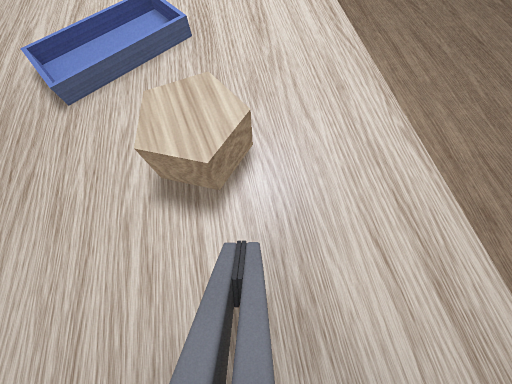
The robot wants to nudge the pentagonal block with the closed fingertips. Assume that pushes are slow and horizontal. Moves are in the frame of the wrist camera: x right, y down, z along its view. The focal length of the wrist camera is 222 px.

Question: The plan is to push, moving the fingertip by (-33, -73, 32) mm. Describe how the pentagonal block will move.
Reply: It slides along with almost no turn.

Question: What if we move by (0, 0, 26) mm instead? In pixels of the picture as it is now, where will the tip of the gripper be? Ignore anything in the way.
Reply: (245, 242)

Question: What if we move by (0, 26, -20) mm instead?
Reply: (239, 328)

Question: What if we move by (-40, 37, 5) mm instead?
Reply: (168, 319)

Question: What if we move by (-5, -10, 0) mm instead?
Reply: (232, 234)

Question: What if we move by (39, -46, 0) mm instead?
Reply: (318, 163)
